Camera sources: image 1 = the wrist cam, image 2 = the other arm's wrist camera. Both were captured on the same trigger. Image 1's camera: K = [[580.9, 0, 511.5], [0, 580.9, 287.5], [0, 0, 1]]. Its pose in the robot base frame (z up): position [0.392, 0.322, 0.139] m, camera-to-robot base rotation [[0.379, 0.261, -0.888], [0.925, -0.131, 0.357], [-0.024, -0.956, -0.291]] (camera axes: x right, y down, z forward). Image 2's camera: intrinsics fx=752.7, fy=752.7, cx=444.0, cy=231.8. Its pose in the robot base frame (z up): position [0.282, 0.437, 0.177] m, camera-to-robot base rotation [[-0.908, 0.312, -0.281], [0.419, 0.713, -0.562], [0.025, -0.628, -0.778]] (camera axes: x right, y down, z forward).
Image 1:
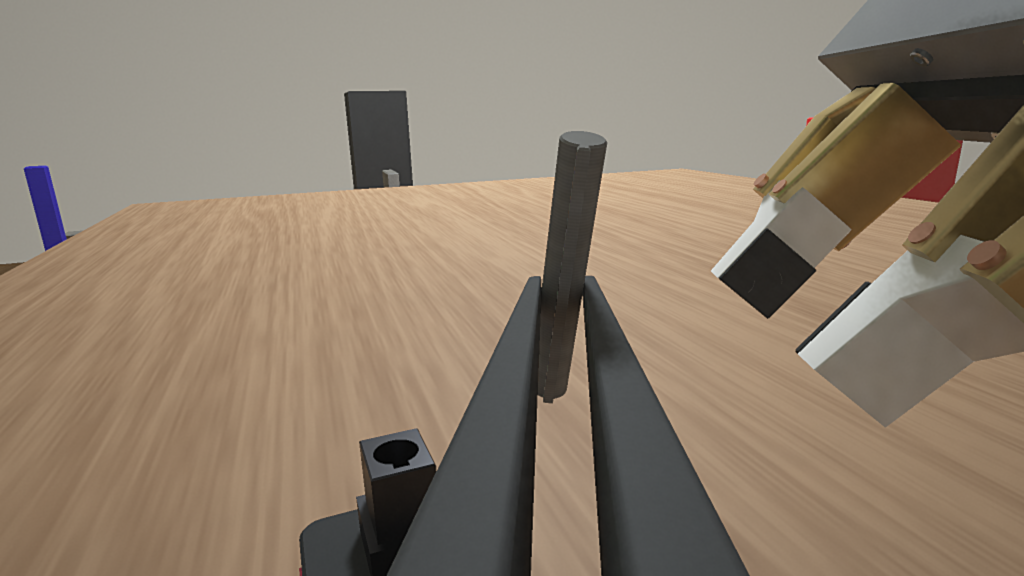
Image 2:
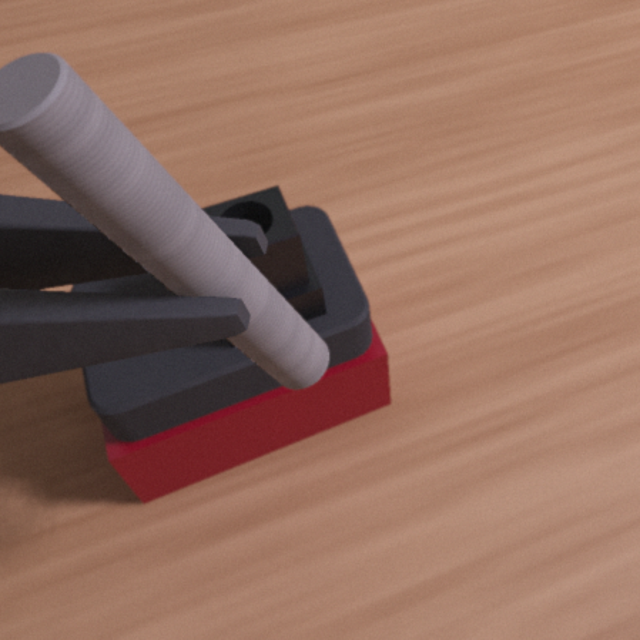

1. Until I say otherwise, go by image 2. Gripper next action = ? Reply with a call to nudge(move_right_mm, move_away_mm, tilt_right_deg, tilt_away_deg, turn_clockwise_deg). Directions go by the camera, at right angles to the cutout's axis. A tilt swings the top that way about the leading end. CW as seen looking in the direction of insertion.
nudge(-3.0, 37.7, 17, 0, -27)

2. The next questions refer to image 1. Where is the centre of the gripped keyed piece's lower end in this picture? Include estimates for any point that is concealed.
[548, 387]

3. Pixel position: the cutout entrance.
[396, 451]

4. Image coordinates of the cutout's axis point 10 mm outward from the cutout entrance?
[392, 411]

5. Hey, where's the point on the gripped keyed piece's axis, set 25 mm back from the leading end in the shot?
[560, 302]

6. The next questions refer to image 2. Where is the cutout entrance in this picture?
[246, 221]

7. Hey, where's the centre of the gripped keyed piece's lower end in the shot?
[302, 362]

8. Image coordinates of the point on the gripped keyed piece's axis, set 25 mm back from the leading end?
[224, 286]

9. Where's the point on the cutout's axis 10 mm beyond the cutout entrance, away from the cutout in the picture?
[236, 185]

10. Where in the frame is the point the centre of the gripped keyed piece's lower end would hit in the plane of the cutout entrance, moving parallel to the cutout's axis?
[308, 386]

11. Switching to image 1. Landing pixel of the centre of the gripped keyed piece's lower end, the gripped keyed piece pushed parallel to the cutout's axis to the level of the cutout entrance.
[548, 416]

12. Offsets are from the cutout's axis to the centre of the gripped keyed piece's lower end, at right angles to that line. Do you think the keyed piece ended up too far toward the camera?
No

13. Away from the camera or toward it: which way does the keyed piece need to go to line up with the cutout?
toward
